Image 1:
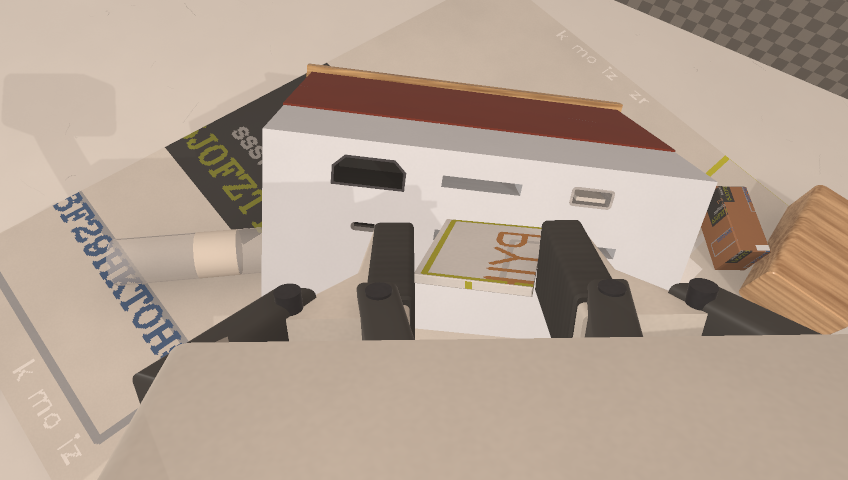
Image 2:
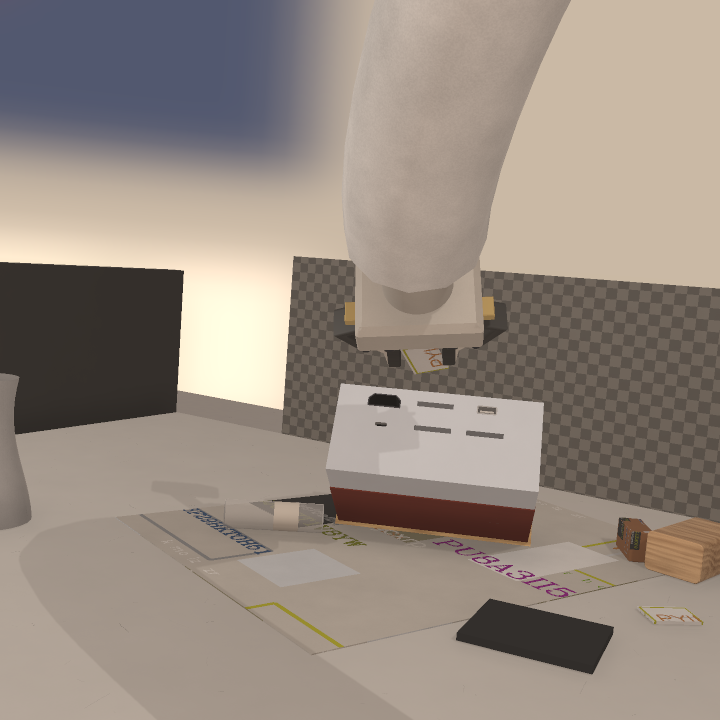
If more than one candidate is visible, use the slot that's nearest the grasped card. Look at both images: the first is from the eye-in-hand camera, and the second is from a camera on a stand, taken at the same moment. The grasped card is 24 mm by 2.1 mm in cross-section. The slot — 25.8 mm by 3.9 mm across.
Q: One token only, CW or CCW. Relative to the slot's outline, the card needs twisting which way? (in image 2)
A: CW
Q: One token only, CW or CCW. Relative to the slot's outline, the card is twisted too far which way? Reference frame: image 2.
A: CCW
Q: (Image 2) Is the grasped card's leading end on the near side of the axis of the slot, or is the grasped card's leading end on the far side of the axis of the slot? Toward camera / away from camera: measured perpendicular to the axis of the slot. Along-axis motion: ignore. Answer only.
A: far side
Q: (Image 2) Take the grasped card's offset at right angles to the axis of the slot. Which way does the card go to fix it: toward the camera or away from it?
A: Toward the camera, 5 mm.
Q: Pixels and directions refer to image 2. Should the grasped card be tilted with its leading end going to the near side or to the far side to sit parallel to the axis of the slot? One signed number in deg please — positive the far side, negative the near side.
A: 2
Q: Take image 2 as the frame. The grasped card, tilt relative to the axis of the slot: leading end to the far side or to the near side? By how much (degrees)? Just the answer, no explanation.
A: near side, 2°
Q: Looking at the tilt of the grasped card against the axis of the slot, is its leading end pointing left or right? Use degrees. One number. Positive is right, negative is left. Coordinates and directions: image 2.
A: 16
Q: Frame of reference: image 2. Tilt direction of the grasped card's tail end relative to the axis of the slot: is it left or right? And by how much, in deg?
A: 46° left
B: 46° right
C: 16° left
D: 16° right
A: C
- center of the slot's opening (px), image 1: (481, 185)
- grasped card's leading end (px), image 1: (494, 226)
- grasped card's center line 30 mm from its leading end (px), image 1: (473, 281)
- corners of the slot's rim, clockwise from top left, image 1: (442, 175), (522, 184), (520, 195), (441, 186)
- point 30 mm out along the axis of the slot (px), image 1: (494, 224)
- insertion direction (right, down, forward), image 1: [-0.01, -0.43, 0.90]
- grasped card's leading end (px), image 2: (431, 370)
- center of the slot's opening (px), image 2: (435, 405)
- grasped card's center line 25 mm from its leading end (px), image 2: (420, 350)
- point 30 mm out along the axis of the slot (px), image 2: (435, 385)
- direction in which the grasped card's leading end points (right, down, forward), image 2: [0.35, 0.51, 0.78]
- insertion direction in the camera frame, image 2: [0.09, 0.50, 0.86]
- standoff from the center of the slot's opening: 42 mm
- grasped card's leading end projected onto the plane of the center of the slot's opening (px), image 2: (432, 399)
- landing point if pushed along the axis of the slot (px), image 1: (476, 171)
